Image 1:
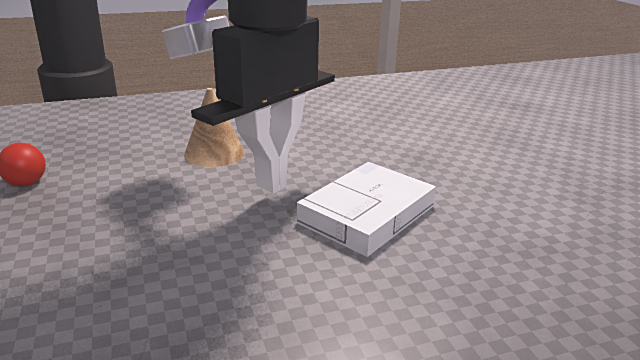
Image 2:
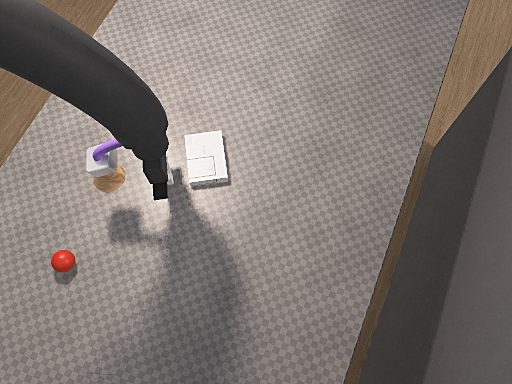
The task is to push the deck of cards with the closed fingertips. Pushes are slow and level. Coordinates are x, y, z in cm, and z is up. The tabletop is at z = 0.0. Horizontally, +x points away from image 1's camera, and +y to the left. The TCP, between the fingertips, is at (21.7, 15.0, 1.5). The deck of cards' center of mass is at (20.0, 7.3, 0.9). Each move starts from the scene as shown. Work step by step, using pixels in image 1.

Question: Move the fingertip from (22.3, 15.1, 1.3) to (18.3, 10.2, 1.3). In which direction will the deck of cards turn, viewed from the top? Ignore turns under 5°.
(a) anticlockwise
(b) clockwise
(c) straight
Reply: Center of mass: (367, 204)
Path: (271, 184) to (331, 211)
Looking along the push, its line passes 3.2 cm right of the center of mass.
Pushing on the right turns it counterclockwise.
Answer: a

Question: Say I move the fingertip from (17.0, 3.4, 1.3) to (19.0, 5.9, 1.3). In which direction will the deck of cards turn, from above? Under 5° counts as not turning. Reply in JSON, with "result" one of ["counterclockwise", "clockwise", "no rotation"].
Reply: Center of mass: (367, 204)
Path: (424, 221) to (387, 206)
Looking along the push, its line passes 0.2 cm right of the center of mass.
That leaves almost no lever to turn it.
Answer: {"result": "no rotation"}

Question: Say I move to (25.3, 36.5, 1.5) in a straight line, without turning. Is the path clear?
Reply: Path of the gripper's tip: (271, 186) to (26, 161)
Height above the table: 1.5 cm to 1.5 cm
After 18.6 cm, a finger hits the ball at (44, 159).
Answer: No.

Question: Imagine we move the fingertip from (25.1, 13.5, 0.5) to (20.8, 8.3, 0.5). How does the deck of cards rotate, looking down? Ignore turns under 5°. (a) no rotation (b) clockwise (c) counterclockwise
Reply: Center of mass: (367, 204)
Path: (292, 177) to (354, 203)
The line of the push goes through the center of mass.
That leaves almost no lever to turn it.
Answer: a

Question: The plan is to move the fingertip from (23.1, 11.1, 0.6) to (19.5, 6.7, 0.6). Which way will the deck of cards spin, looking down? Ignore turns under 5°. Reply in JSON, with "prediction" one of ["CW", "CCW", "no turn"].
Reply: Center of mass: (367, 204)
Path: (319, 188) to (375, 211)
The line of the push goes through the center of mass.
That leaves almost no lever to turn it.
Answer: {"prediction": "no turn"}

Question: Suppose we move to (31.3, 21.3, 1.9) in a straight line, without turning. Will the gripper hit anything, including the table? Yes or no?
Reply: Path of the gripper's tip: (271, 186) to (213, 132)
Height above the table: 1.5 cm to 1.9 cm
After 7.7 cm, a finger hits the wooden cone at (227, 143).
Answer: Yes
